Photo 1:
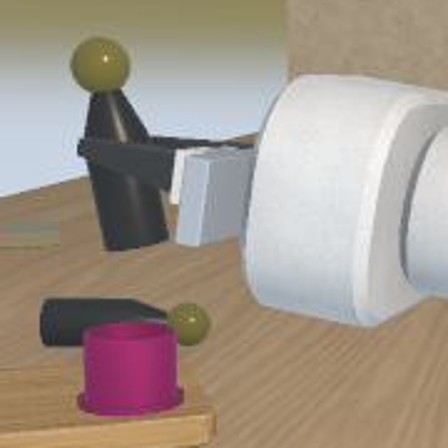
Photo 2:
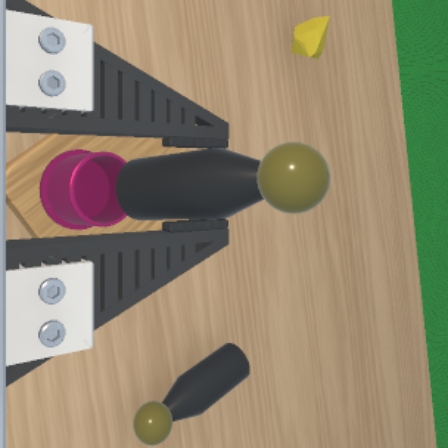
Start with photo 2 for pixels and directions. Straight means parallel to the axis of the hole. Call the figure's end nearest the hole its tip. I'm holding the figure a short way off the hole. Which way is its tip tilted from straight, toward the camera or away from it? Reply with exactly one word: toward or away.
toward
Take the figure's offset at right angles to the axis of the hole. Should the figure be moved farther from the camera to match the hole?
Yes
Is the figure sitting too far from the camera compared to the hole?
No
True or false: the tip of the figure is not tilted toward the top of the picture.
True
